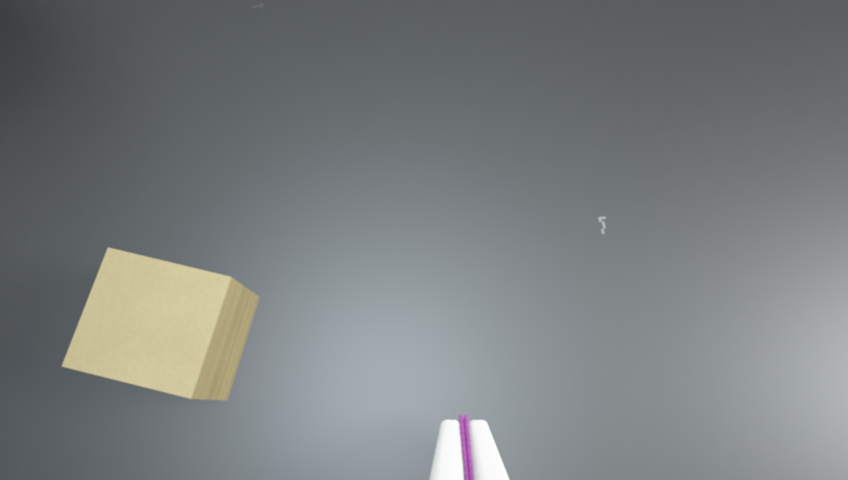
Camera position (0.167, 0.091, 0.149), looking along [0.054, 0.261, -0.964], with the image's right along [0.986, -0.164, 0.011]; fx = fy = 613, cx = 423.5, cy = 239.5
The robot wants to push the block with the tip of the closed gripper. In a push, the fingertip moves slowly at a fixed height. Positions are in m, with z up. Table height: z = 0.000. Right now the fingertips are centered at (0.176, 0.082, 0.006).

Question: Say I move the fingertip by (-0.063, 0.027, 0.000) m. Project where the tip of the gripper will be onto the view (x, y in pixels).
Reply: (168, 368)

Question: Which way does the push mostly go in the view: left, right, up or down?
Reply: left

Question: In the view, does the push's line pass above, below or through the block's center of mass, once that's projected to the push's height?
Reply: Below it

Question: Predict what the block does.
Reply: It slides, and turns clockwise by about 35° (seen from above).
